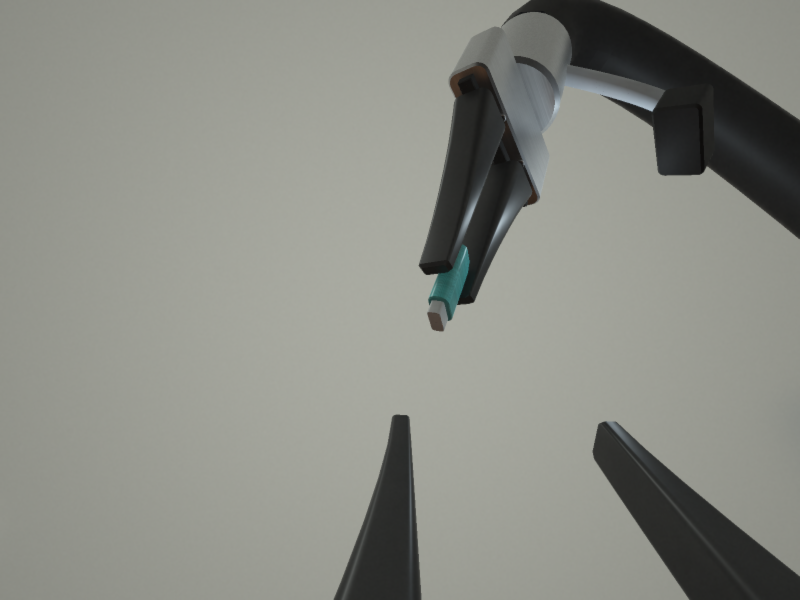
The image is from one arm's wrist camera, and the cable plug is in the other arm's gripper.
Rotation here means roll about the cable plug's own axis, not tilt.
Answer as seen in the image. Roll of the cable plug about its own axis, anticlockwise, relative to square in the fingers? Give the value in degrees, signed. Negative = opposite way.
-18

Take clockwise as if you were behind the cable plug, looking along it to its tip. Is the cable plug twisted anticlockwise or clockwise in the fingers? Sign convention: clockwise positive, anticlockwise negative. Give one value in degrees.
-18

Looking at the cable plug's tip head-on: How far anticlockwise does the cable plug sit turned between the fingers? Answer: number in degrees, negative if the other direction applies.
-18

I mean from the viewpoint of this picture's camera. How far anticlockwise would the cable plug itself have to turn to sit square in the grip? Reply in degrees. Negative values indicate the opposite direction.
18
